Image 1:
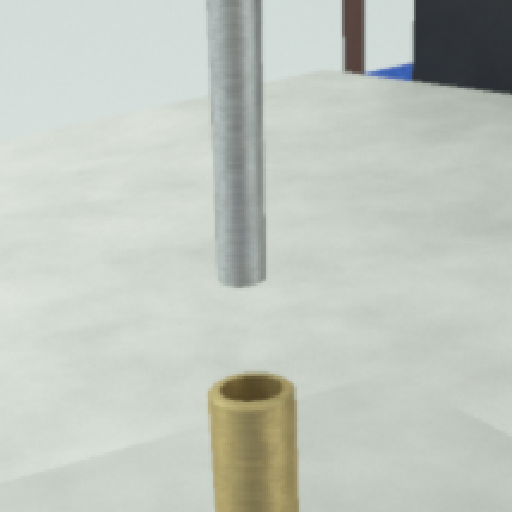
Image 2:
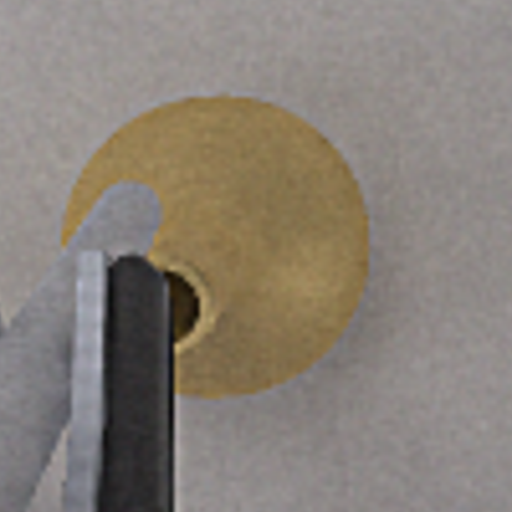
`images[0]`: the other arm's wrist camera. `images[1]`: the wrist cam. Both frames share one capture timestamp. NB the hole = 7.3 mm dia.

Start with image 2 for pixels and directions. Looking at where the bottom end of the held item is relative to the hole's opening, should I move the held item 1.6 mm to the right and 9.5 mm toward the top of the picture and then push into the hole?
No. That move goes the wrong way. Swing the held item's rear end 6° toward the top of the picture, pivoting on its leading end. Shift the held item 1.6 mm to the right and 9.5 mm toward the bottom of the picture. Then guide it straight in.
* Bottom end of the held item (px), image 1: [241, 277]
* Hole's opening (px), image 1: [251, 388]
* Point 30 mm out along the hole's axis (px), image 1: [239, 120]
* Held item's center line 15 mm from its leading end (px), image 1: [238, 152]
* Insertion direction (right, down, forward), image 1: [0.11, 0.87, 0.48]
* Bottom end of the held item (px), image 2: [129, 212]
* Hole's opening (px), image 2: [160, 307]
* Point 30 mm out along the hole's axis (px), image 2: [118, 353]
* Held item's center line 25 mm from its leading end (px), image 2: [96, 268]
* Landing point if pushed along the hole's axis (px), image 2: [143, 205]
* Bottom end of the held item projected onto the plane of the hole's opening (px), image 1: [245, 356]
